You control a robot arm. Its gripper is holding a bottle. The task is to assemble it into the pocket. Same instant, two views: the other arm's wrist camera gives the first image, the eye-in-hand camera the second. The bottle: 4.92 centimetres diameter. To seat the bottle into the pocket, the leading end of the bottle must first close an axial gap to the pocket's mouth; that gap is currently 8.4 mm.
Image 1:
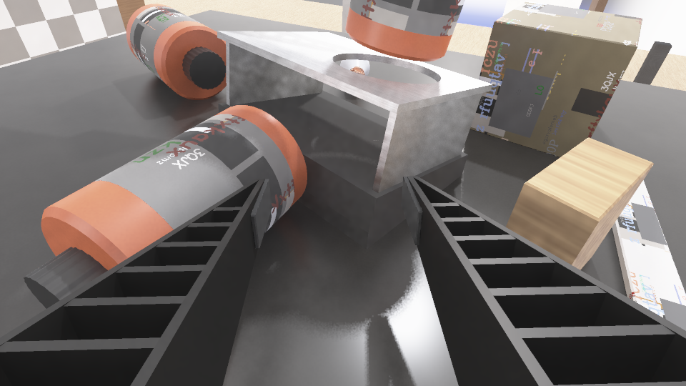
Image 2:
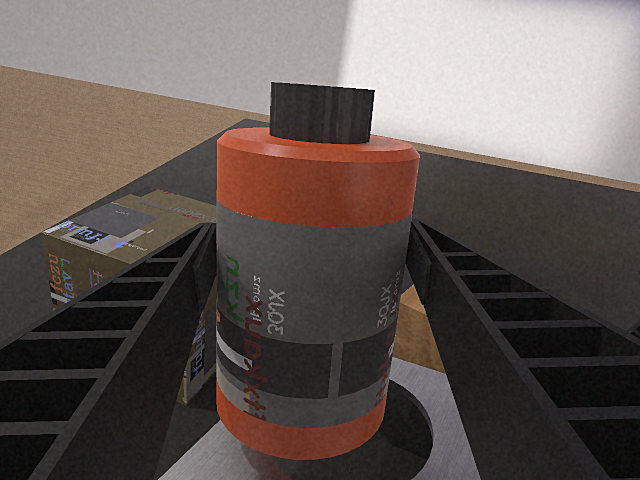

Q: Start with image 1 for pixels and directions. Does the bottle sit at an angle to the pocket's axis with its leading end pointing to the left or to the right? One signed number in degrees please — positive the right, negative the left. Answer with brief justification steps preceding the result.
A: Leading end at (394, 43)
10 mm back along its center line: (400, 21)
If it were straight, that would be at (399, 21)
The difference has a component of 1.4 px to the right
At about 2.14 px/mm, that's 1.4 / 2.14 = 0.7 mm
Its rear end leans asin(0.7 / 10) = 4° that way, so its leading end points to the left
So: -4
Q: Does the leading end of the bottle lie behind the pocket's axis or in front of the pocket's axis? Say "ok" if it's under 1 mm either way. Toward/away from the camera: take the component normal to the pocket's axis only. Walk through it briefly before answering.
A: Image 1: leading end at (394, 43), pocket at (386, 67)
Image 2: leading end at (301, 401), pocket at (348, 423)
Let g be the gap along the axis, d the offset away from image 1's camera, and s the offset to the right in image 1
s ≈ 1.3 mm
In image 1 it looks 11.0 mm out along the axis: 0.98 g + 0.19 d = 11.0
In image 2 it looks -14.1 mm across the axis (right is positive): -0.99 d - 0.15 s = -14.1
Solving: g = 8.5 mm, d = 14.0 mm
So: Behind
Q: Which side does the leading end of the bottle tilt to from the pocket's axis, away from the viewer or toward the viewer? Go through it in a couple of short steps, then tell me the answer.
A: If it were straight, the bottle would be seen about 82° from end-on
It's seen about 77° from end-on
Its rear end leans 82 - 77 = 5° toward the viewer, so its leading end points away from the viewer
So: Away
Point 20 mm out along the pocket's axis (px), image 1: (396, 19)
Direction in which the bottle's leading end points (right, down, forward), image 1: [-0.20, 0.78, 0.59]
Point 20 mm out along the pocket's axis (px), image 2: (349, 369)
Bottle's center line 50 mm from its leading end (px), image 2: (312, 242)
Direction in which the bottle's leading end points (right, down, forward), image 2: [-0.07, 0.95, 0.31]
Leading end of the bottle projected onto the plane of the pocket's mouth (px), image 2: (301, 423)
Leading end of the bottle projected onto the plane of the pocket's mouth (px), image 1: (390, 61)
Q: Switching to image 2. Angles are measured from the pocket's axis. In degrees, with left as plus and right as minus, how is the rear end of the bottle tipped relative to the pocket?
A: -5°
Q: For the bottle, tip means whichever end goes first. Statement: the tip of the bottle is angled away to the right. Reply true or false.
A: false
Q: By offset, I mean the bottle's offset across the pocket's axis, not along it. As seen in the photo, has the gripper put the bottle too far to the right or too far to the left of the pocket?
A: It has put it too far to the left.
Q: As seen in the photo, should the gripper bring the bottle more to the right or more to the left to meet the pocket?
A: It should bring it more to the right.
